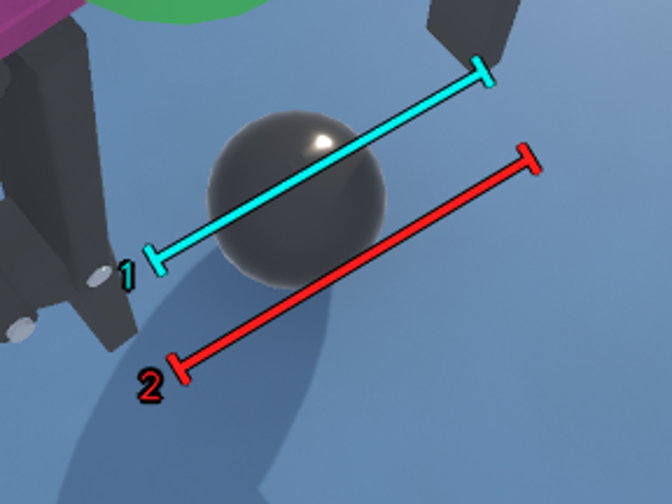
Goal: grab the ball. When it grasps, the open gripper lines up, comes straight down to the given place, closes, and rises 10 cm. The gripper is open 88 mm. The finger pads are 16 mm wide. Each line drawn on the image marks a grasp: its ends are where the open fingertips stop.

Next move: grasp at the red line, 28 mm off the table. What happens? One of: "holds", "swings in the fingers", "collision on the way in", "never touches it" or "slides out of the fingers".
slides out of the fingers
